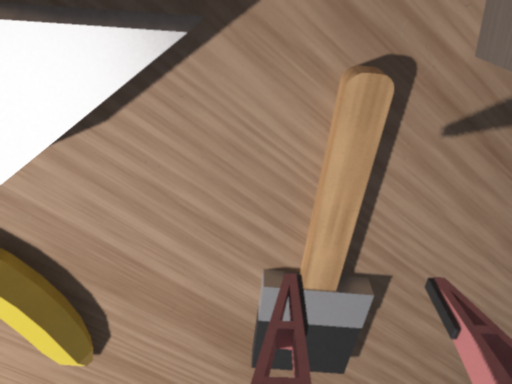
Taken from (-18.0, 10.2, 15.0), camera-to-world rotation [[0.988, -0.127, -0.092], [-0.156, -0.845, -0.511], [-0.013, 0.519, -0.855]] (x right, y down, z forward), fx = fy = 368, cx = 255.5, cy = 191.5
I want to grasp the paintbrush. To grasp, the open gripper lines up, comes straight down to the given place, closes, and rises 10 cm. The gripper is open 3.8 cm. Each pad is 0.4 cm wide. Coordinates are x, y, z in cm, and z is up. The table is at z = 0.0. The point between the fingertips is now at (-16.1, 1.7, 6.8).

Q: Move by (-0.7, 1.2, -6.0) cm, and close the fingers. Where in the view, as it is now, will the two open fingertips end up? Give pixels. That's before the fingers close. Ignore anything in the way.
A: (270, 158) and (358, 160)

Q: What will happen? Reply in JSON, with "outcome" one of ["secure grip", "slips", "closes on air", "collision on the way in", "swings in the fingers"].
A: {"outcome": "collision on the way in"}

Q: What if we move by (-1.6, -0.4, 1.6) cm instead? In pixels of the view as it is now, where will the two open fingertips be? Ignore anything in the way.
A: (251, 338) and (388, 341)

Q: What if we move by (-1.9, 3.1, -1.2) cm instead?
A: (224, 181) and (353, 185)

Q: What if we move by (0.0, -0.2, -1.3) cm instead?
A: (298, 255) and (410, 258)

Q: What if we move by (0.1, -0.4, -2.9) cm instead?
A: (297, 231) and (398, 233)
